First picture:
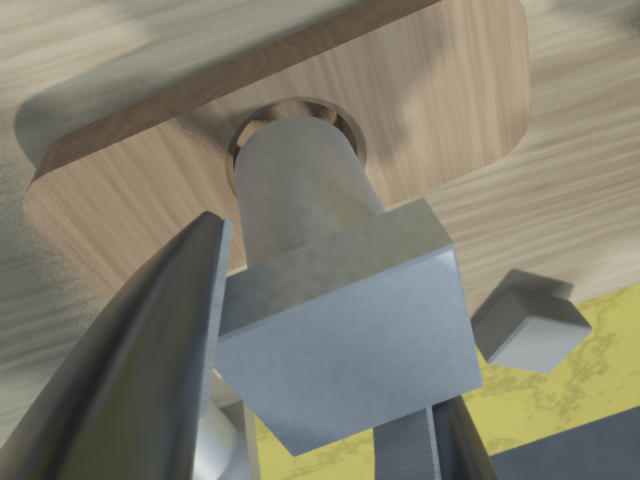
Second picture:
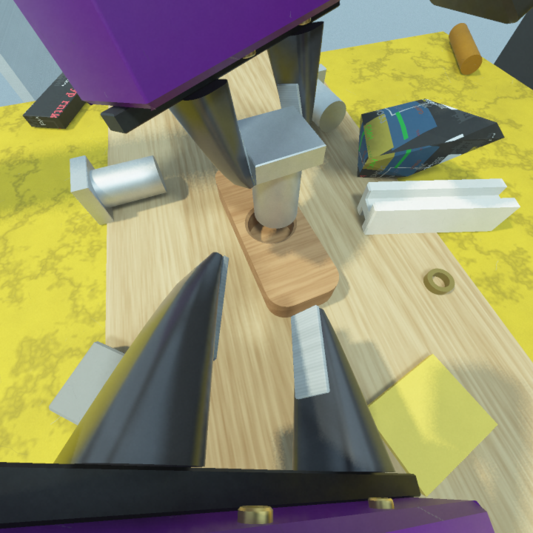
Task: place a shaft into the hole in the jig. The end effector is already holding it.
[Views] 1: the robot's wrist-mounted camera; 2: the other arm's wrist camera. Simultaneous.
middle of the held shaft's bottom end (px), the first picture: (295, 172)
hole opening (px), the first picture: (297, 165)
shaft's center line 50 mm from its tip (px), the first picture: (348, 335)
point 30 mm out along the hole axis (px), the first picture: (322, 236)
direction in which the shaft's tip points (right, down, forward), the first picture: [-0.20, -0.63, 0.75]
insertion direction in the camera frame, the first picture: [-0.20, -0.61, 0.77]
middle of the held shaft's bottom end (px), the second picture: (275, 211)
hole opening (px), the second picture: (270, 222)
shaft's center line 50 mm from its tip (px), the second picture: (276, 145)
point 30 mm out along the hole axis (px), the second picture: (271, 190)
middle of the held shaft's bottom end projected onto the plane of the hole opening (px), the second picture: (275, 219)
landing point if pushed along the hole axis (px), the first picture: (289, 154)
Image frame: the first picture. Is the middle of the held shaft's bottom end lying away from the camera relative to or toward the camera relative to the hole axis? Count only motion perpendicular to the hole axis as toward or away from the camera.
toward
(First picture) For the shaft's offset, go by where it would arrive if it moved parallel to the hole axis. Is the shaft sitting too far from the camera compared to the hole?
No
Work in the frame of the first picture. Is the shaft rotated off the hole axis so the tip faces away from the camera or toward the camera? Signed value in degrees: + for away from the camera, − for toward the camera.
-1
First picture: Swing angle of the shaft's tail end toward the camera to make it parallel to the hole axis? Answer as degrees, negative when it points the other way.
1
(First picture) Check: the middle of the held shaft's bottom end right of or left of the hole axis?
left
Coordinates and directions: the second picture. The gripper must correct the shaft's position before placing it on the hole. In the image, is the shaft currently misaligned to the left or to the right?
To the right
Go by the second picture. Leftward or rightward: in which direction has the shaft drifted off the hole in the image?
Rightward
